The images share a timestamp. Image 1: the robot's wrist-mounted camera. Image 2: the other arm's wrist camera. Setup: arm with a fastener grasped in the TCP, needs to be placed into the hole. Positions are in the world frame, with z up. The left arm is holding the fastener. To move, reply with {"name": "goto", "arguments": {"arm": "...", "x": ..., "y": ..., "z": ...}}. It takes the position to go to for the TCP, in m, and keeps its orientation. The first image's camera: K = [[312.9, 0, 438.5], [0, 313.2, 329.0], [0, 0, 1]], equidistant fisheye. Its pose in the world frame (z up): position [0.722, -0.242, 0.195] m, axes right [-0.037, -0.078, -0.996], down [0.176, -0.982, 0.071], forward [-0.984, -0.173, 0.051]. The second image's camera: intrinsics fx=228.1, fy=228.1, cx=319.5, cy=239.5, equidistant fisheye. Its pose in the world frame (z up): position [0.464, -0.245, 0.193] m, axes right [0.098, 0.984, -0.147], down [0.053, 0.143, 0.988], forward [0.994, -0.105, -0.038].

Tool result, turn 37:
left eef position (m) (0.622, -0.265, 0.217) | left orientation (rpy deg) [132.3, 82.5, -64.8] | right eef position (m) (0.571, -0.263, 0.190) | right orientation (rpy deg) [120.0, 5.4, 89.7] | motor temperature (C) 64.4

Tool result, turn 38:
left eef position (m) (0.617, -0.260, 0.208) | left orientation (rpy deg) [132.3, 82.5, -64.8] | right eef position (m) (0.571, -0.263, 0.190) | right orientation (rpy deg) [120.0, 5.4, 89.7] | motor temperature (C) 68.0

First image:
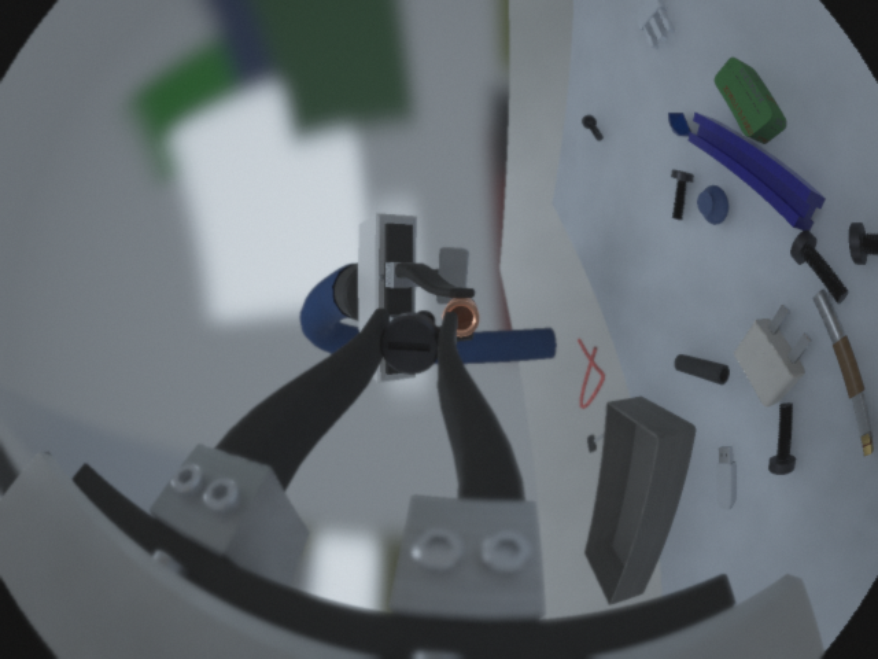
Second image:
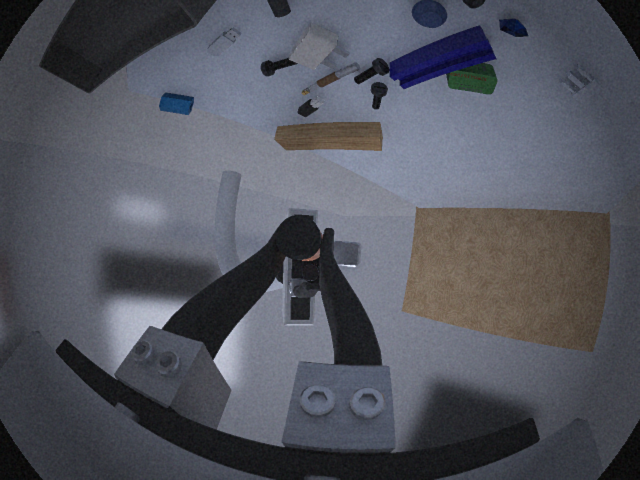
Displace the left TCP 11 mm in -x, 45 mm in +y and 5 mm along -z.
{"name": "goto", "arguments": {"arm": "left", "x": 0.606, "y": -0.215, "z": 0.203}}
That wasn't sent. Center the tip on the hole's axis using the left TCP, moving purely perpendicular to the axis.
{"name": "goto", "arguments": {"arm": "left", "x": 0.618, "y": -0.262, "z": 0.193}}
